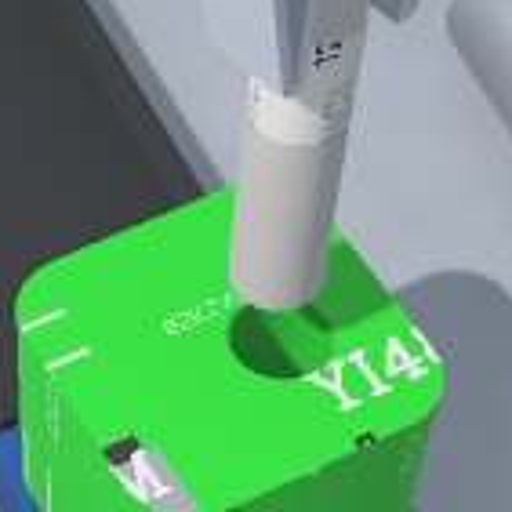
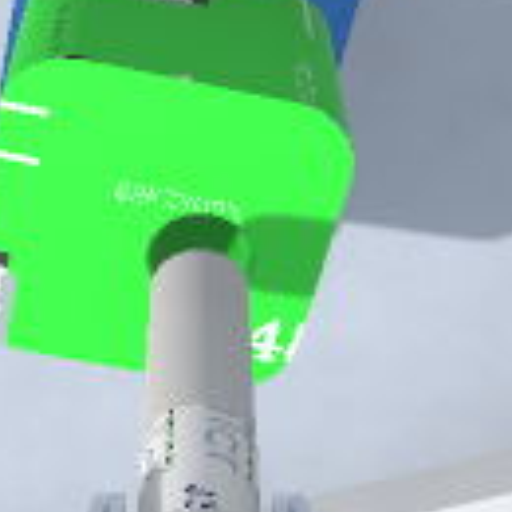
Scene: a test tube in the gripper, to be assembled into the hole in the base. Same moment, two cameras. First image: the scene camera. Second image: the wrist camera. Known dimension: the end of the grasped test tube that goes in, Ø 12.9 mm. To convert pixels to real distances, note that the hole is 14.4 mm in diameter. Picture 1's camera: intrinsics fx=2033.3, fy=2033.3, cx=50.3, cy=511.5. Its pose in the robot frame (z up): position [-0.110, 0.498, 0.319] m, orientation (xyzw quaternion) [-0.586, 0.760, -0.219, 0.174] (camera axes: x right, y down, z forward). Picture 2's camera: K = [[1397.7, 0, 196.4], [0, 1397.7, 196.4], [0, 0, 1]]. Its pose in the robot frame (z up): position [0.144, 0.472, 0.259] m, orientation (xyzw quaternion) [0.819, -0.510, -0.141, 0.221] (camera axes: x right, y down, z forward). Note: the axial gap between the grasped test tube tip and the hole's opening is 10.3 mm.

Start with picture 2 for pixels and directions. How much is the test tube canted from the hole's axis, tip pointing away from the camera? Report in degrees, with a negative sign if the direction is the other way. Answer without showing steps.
0
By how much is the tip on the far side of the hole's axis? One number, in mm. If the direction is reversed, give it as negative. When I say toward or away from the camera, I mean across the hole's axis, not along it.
-2.4
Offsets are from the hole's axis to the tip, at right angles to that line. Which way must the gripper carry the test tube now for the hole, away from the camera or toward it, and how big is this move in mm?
Away from the camera, 2.4 mm.
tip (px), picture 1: (275, 277)
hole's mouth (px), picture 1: (282, 334)
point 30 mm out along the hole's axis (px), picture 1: (303, 188)
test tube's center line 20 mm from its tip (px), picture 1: (289, 176)
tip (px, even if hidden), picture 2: (199, 286)
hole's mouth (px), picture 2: (200, 259)
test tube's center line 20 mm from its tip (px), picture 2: (199, 380)
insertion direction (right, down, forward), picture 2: [0.01, -0.51, 0.86]
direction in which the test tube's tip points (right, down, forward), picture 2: [0.01, -0.51, 0.86]
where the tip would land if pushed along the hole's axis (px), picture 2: (200, 245)
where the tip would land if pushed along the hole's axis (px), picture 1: (269, 324)
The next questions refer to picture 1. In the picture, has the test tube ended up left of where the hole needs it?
Yes
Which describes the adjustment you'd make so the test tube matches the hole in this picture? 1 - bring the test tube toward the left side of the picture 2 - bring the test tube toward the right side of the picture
2
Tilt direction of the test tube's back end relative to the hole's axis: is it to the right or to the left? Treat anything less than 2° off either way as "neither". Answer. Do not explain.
neither
